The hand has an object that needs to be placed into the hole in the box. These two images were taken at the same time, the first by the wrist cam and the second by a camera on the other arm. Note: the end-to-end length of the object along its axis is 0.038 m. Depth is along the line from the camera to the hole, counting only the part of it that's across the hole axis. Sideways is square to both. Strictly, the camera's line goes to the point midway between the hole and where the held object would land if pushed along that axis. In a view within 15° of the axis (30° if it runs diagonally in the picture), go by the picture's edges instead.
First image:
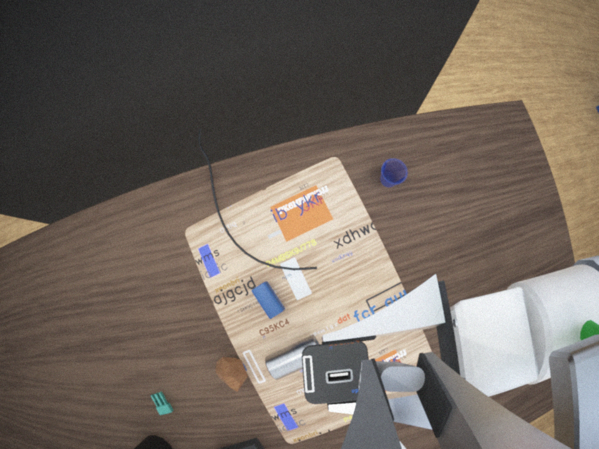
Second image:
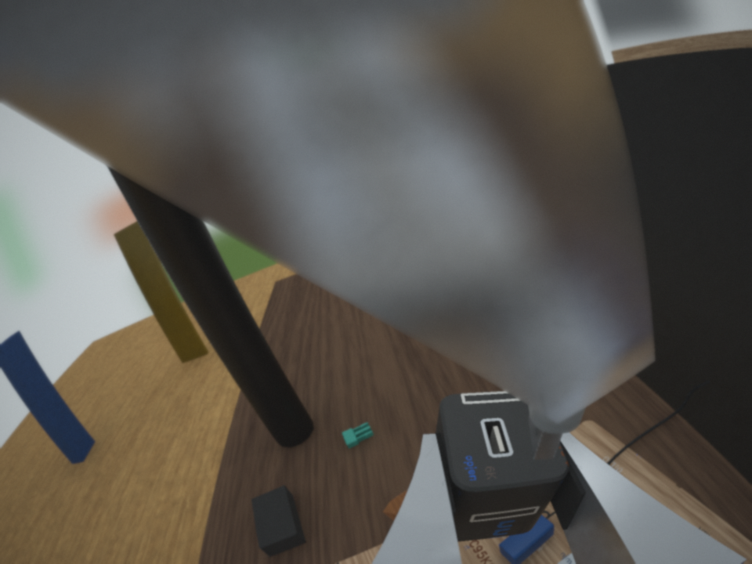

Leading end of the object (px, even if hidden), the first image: (379, 369)
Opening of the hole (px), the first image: (339, 376)
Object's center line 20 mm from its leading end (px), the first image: (390, 374)
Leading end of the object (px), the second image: (540, 438)
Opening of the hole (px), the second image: (496, 436)
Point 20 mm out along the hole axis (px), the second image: (511, 386)
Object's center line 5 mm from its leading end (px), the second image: (544, 423)
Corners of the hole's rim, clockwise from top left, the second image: (483, 421), (499, 420), (509, 453), (492, 454)
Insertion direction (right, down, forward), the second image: [0.00, 0.89, 0.46]
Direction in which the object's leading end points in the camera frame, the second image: [0.09, 0.88, 0.46]
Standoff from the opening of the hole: 20.3 mm
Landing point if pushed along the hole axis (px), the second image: (517, 487)
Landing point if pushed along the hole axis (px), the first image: (371, 368)
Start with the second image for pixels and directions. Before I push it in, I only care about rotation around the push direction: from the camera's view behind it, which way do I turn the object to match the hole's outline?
Counterclockwise
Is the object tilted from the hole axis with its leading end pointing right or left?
Right
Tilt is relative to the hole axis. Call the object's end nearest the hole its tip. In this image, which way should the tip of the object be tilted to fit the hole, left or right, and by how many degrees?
Left, 4 degrees
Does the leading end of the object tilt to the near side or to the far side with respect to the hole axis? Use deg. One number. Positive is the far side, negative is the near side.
3
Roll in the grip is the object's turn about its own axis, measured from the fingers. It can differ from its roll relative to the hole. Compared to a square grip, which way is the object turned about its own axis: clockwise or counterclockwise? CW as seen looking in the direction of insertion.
Clockwise
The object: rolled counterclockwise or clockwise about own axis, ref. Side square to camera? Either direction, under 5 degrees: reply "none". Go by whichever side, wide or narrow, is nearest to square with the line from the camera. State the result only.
Counterclockwise
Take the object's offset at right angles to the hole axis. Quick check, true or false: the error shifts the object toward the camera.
True
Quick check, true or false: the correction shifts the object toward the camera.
False
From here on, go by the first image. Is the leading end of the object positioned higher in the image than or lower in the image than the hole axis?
Higher
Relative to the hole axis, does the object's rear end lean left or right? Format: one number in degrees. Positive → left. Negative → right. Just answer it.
-1
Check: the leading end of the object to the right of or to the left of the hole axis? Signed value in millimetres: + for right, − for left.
17.6
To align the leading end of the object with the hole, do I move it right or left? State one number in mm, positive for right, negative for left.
-17.6
